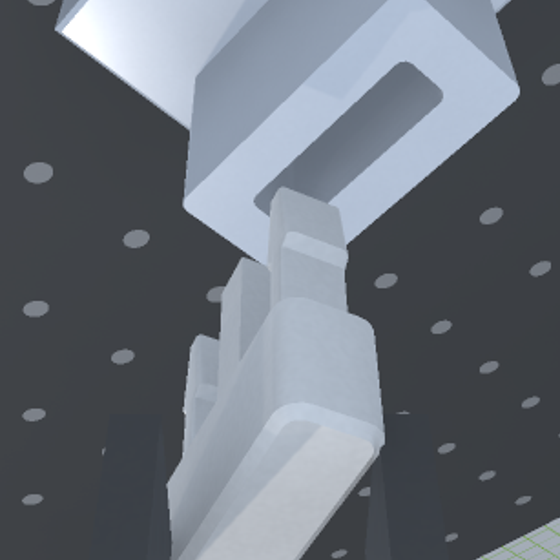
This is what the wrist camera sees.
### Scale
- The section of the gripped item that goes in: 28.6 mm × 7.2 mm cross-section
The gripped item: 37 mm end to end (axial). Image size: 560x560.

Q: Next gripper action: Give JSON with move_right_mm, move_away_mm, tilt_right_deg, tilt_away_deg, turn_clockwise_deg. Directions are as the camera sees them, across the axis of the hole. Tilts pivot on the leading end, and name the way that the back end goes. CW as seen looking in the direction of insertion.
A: {"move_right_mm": 10.9, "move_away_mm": 2.0, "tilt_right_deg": 0, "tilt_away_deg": 0, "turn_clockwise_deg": 17}
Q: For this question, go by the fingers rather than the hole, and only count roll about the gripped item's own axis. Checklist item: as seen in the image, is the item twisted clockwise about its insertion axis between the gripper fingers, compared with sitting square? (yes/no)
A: Yes
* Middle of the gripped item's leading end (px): (261, 282)
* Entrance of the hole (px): (345, 150)
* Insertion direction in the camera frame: [0.00, -0.66, 0.75]
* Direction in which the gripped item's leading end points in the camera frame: [0.00, -0.66, 0.75]
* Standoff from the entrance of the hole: 29.9 mm
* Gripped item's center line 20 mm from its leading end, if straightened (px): (260, 407)
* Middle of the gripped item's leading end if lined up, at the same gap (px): (358, 292)
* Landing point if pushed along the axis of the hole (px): (262, 141)
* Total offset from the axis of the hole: 11.1 mm
